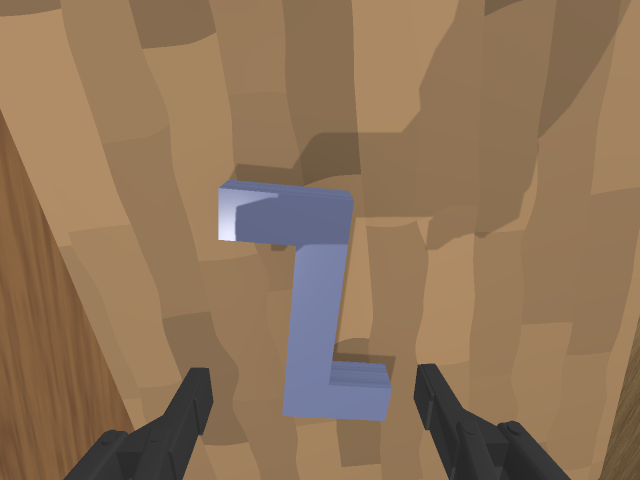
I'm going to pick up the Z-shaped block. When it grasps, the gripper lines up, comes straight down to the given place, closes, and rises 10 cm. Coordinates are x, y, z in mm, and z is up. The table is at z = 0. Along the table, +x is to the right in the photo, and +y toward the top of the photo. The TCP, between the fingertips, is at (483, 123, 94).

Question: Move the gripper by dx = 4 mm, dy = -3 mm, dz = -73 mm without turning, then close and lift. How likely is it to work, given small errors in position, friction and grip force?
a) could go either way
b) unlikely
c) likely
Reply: c

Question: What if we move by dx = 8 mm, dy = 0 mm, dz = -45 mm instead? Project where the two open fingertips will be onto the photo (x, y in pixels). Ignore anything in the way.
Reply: (248, 323) and (406, 321)

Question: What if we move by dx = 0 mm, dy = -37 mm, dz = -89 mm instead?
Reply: (251, 332) and (373, 330)

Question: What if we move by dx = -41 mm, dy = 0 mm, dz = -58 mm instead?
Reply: (167, 312) and (317, 310)

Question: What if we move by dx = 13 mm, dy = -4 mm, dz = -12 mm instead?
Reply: (246, 372) and (433, 369)

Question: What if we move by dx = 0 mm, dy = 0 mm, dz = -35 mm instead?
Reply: (229, 334) and (395, 332)

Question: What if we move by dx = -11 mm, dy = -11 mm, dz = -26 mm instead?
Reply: (205, 363) and (377, 360)

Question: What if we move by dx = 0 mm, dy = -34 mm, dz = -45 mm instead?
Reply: (238, 373) and (387, 371)
